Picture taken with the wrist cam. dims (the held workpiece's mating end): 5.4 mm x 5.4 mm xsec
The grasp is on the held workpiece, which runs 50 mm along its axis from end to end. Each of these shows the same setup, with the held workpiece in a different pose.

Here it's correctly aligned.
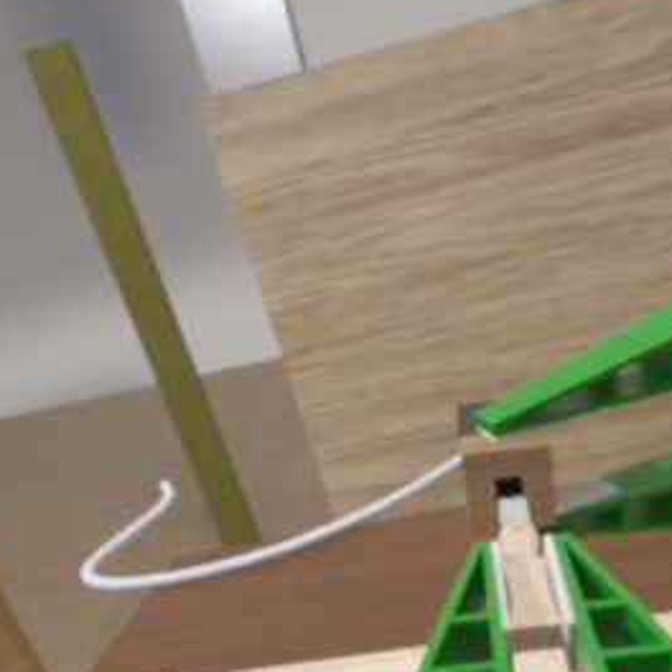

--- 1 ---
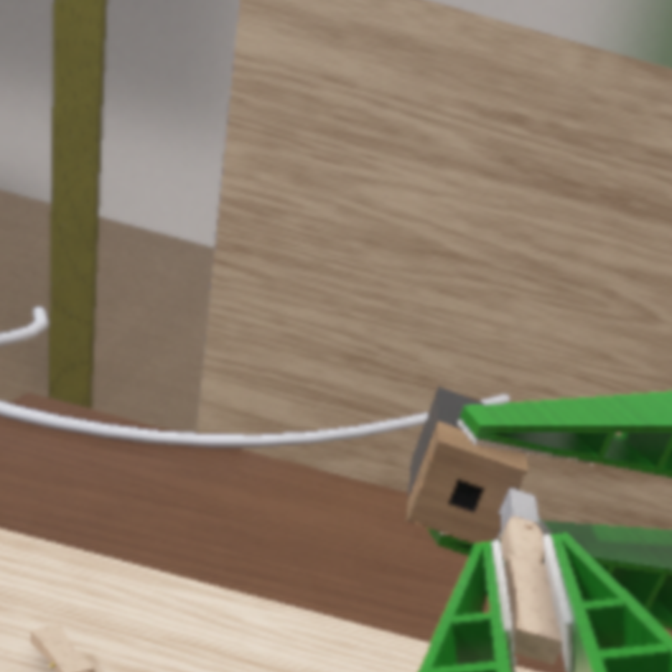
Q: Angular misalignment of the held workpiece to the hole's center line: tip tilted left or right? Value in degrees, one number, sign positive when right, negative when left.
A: +1
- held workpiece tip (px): (517, 502)

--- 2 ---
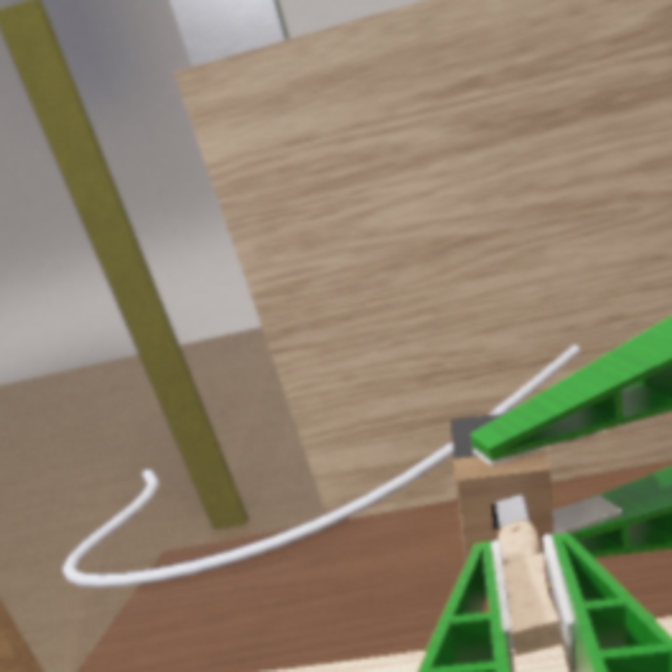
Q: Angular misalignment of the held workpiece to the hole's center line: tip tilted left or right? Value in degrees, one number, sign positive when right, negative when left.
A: 0
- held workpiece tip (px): (512, 509)

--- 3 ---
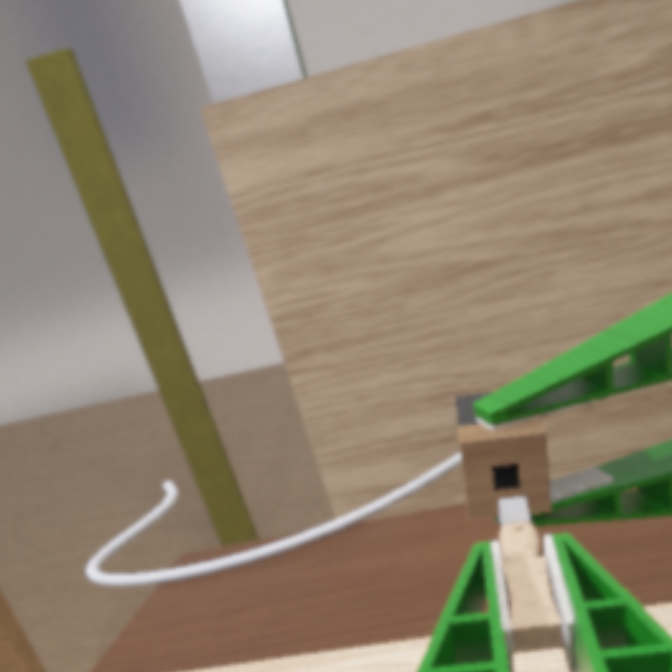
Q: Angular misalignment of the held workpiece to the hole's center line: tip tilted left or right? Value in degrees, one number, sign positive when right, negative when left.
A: 0
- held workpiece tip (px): (512, 509)

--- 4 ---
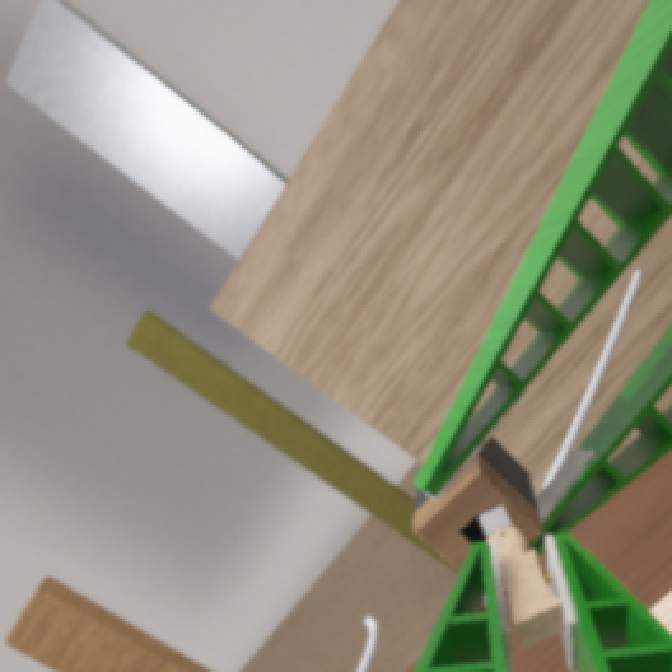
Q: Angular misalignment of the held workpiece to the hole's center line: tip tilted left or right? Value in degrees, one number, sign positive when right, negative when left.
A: -6
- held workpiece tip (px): (495, 521)

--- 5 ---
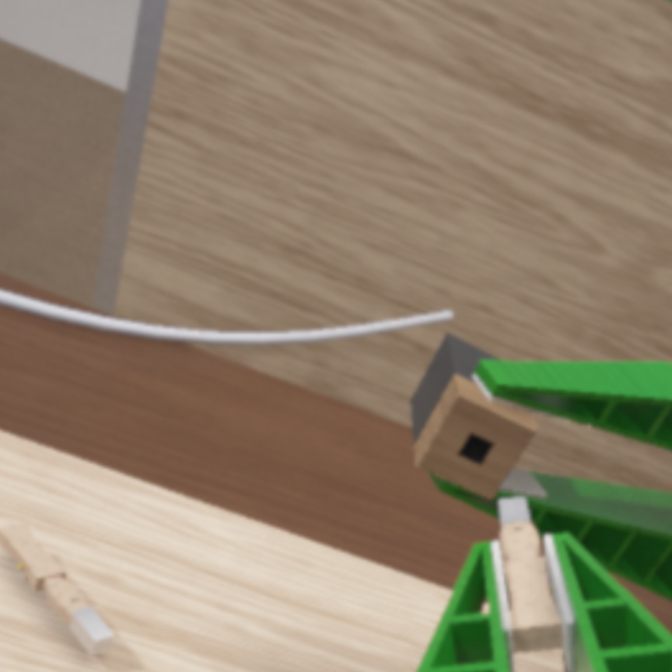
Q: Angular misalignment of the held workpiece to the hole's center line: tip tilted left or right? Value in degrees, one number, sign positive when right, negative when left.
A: +1
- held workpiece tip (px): (512, 509)

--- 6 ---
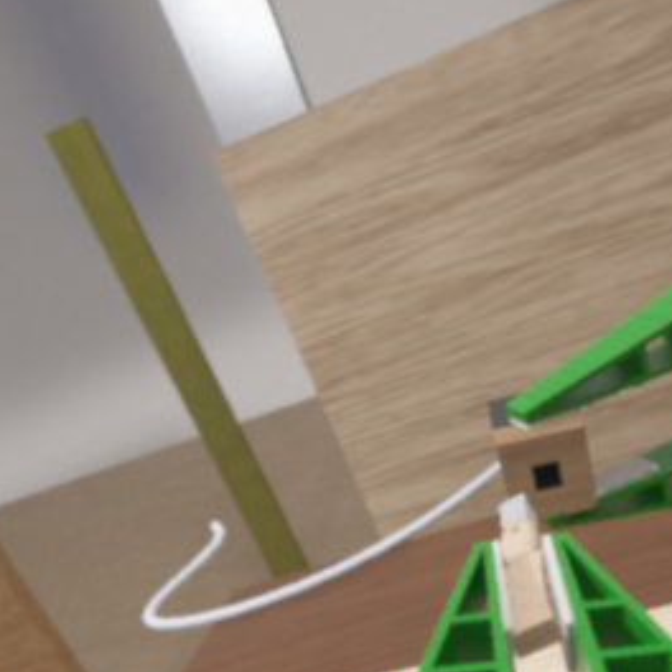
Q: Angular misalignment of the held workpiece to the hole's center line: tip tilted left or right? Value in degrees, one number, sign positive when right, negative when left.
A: +1
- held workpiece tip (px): (517, 509)

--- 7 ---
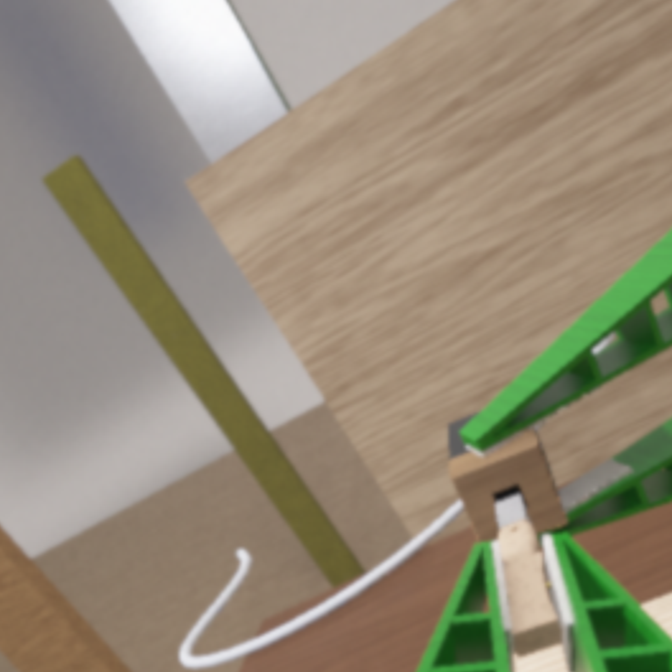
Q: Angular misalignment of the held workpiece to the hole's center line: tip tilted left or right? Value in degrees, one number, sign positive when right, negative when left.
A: 0
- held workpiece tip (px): (512, 509)
